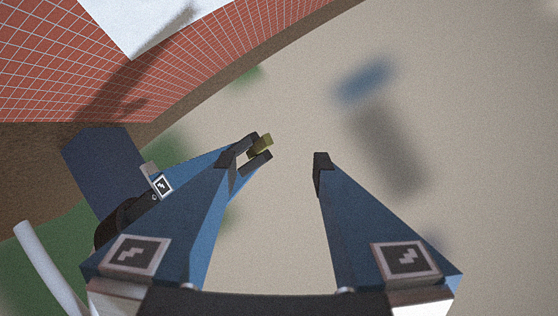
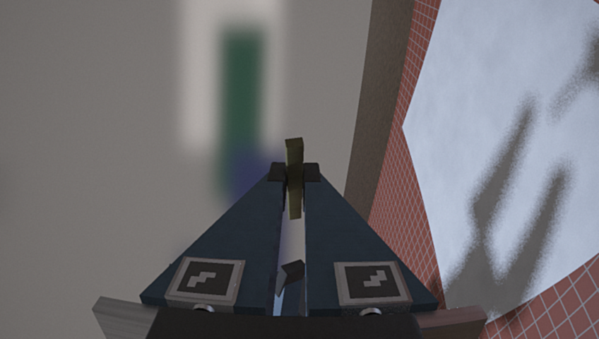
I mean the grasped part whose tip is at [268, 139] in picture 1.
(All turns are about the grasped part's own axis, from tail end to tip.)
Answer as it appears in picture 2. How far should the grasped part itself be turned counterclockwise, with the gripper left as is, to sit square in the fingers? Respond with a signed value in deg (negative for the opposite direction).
-10

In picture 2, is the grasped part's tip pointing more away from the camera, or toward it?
away
